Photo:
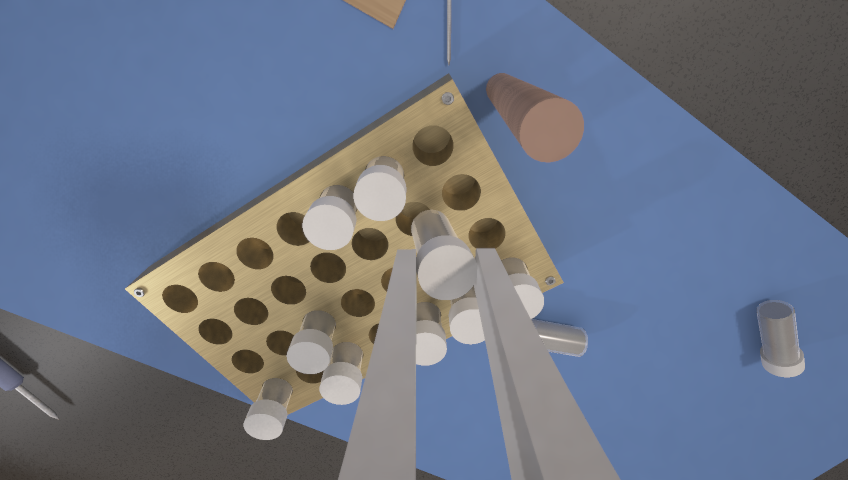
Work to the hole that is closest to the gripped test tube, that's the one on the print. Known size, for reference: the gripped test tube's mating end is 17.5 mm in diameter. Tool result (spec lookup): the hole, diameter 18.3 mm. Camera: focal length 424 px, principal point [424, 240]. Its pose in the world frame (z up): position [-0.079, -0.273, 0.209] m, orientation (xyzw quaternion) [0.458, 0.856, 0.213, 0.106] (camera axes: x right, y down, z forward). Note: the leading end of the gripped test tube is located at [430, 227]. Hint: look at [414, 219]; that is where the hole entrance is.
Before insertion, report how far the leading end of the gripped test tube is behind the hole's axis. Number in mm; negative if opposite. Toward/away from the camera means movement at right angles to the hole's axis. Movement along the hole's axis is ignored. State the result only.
-2.3
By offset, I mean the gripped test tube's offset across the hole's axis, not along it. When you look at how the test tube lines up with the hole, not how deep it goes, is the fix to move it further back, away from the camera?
Yes
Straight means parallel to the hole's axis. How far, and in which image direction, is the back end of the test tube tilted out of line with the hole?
6° to the right
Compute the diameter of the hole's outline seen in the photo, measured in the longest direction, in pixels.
38 px
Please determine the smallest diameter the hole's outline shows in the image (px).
34 px
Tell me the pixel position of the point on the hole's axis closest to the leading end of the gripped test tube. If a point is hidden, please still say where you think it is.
[414, 232]
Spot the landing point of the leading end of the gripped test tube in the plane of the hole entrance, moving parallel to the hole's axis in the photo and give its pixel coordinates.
[429, 214]
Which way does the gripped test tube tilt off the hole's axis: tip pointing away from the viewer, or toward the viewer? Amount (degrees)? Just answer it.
Away, 6°
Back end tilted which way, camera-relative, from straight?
Toward the camera.
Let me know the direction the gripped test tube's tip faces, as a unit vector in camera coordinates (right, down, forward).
[-0.11, -0.36, 0.93]
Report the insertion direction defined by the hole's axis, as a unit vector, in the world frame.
[0.00, 0.00, -1.00]
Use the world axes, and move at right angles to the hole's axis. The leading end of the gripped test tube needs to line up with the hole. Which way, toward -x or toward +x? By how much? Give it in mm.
+x, 6.1 mm
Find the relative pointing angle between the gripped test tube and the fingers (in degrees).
9°
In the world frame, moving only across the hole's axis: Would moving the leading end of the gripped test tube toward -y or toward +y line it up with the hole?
-y
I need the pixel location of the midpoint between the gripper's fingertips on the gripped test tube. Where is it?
[445, 266]
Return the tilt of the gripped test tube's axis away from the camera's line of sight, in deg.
21°
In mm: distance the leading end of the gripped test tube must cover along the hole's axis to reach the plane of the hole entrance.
14.3 mm
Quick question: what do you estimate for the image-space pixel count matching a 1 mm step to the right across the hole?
2.1
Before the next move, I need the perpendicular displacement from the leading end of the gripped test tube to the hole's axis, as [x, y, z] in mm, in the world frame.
[6.1, -4.7, 0.0]
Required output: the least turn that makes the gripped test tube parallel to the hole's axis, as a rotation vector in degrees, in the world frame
[1, 9, 0]
